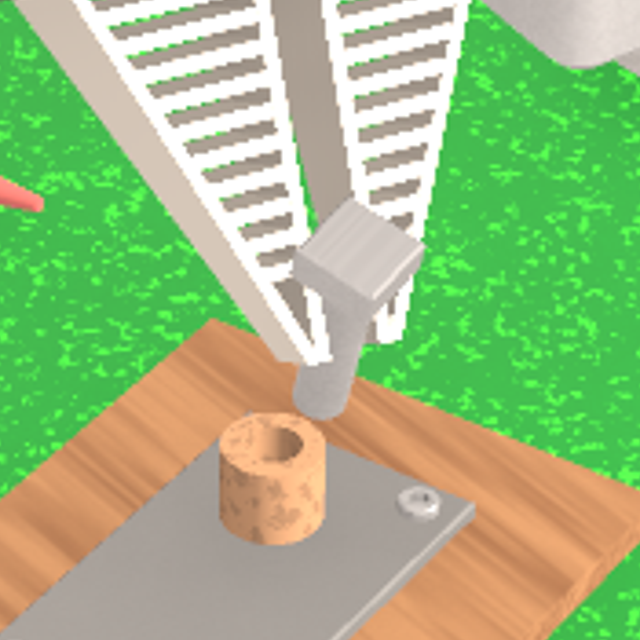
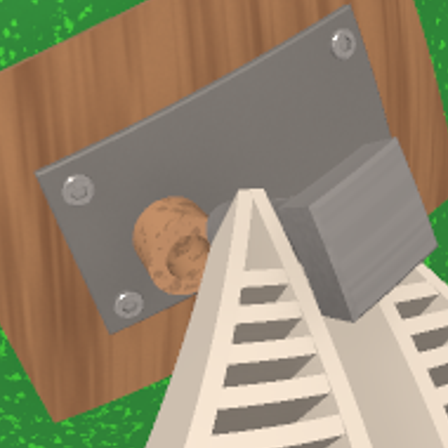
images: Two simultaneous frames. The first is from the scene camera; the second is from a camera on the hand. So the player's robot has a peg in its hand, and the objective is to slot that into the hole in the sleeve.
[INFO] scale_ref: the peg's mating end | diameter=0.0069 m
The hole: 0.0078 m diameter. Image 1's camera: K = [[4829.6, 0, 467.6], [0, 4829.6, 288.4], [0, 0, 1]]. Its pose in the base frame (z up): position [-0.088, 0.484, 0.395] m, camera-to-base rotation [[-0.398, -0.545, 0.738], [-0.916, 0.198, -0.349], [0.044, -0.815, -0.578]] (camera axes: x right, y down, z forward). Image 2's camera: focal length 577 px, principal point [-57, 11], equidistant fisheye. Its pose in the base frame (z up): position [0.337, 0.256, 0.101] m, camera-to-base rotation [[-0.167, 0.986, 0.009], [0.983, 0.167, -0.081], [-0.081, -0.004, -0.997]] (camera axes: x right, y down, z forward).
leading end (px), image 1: [319, 397]
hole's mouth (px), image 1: [273, 444]
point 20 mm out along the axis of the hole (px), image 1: [276, 318]
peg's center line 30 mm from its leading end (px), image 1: [359, 253]
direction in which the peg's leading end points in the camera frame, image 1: [-0.18, 0.60, 0.78]
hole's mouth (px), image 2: [189, 257]
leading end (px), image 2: [229, 227]
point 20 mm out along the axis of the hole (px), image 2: [236, 316]
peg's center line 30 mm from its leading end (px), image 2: [370, 228]
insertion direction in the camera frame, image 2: [0.08, 0.00, 1.00]
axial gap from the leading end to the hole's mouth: 14 mm
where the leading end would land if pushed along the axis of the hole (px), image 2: [194, 196]
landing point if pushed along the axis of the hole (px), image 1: [316, 486]

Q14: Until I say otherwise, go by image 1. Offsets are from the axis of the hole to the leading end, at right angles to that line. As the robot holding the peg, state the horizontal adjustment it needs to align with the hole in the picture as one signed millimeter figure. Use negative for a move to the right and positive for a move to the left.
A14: +6 mm

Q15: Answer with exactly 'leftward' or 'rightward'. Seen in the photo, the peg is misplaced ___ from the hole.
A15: rightward

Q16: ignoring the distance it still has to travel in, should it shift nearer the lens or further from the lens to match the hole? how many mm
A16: further from the lens, 9 mm

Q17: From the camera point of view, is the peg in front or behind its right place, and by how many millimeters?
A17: In front, 9 mm

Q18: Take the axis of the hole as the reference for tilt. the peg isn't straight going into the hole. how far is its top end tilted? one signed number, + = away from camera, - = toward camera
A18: -17°

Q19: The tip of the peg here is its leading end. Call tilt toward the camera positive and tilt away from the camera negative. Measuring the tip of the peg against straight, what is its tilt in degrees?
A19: -17°

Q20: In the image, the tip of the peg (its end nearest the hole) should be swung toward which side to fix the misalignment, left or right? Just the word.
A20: right

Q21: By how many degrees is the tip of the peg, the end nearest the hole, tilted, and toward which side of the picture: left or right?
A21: 8° to the left

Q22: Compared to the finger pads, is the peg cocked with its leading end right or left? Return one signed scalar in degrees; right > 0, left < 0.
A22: +1
